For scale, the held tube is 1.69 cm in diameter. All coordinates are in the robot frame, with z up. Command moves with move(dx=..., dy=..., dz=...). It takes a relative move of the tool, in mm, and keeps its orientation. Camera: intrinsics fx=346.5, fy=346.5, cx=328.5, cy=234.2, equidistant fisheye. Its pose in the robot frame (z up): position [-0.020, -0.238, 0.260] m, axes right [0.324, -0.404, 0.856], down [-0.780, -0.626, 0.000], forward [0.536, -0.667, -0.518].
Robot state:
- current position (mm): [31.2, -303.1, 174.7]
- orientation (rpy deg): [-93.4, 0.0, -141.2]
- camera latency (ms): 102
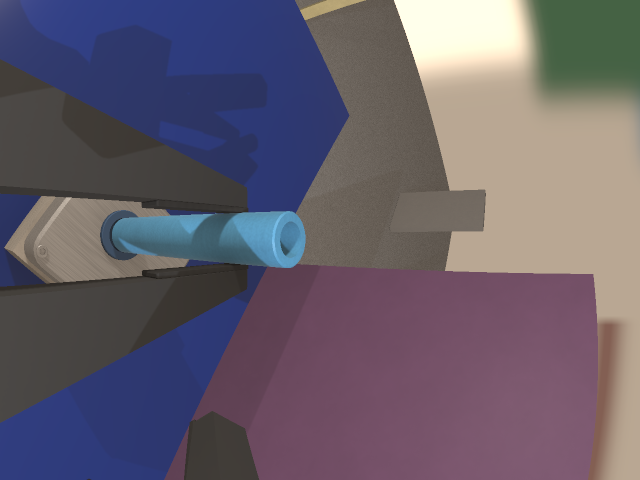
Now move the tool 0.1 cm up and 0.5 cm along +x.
move(dx=5.0, dy=0.0, dz=1.0)
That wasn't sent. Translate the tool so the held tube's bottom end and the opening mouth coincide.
move(dx=0.0, dy=0.0, dz=-2.6)
